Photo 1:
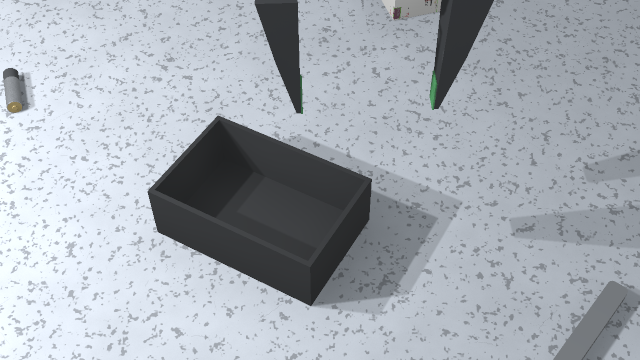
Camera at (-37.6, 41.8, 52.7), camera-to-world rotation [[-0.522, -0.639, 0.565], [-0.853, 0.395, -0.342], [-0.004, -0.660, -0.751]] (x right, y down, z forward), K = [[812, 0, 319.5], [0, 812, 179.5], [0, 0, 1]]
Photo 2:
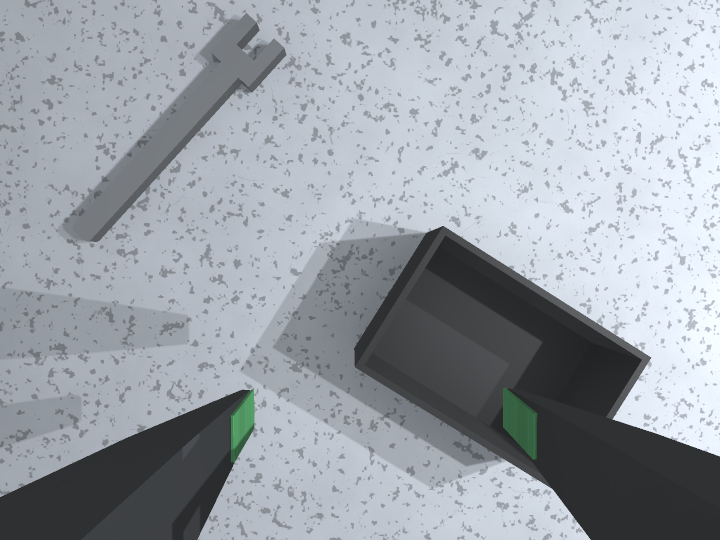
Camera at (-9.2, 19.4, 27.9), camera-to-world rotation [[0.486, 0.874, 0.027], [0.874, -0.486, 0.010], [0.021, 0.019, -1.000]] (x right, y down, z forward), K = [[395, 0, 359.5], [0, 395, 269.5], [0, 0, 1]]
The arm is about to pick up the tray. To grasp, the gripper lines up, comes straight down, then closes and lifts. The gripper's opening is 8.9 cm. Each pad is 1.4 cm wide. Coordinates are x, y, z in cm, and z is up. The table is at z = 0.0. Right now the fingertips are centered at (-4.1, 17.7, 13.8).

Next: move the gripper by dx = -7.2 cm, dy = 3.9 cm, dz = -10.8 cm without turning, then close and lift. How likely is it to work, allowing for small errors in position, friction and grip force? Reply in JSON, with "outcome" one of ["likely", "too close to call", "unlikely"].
{"outcome": "unlikely"}

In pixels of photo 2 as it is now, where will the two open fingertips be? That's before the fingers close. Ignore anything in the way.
(295, 214) and (437, 215)
